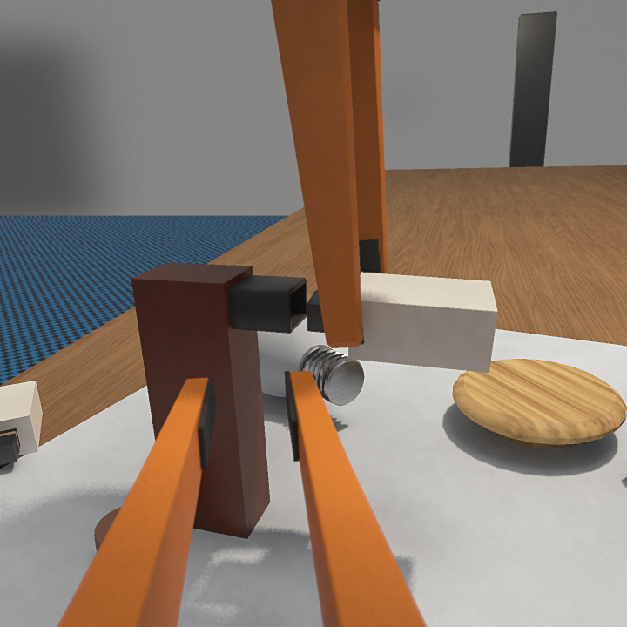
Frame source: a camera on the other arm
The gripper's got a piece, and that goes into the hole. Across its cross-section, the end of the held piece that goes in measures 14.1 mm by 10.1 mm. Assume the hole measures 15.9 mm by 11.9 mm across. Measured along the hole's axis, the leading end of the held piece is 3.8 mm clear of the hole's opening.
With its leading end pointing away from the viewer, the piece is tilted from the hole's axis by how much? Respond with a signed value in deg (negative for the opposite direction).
-7
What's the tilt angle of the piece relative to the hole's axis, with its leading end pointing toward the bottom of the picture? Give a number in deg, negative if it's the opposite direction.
-1
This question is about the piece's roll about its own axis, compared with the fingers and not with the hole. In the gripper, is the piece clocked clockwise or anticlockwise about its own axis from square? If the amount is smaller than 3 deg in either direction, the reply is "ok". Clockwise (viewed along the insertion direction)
Anticlockwise
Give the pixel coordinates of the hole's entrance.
[298, 304]
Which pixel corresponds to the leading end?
[310, 310]
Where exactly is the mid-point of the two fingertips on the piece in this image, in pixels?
[361, 337]
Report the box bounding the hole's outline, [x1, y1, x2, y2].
[290, 282, 306, 328]
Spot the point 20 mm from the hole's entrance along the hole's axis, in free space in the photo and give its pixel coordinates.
[354, 308]
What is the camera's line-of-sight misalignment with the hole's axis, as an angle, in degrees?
71 deg
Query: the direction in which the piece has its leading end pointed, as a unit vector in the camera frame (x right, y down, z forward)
[-0.98, -0.08, 0.19]
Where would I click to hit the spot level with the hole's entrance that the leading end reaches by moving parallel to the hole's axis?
[300, 309]
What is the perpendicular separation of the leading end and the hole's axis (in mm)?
2.8 mm
